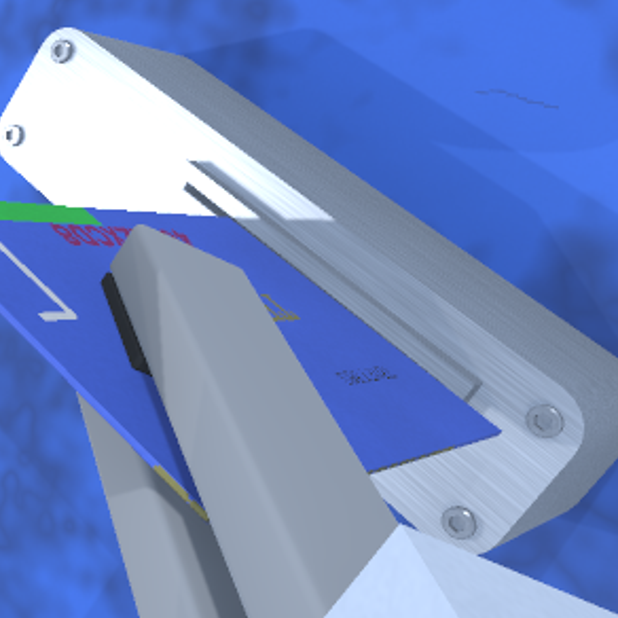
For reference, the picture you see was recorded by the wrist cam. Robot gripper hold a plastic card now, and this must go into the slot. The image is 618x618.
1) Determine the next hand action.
Move the plastic card 6.5 mm toward the top of the picture and 7.9 mm further from the camera. Then slide it straight in.
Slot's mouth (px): (302, 278)
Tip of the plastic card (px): (352, 316)
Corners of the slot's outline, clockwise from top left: (190, 185), (439, 381), (433, 388), (186, 191)
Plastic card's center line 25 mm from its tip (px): (281, 321)
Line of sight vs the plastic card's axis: 23°
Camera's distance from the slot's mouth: 20.9 cm

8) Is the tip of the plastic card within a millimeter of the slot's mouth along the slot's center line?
Yes
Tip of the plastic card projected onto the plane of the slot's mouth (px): (352, 316)
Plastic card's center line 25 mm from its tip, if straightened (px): (281, 321)
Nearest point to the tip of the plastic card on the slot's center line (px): (302, 278)
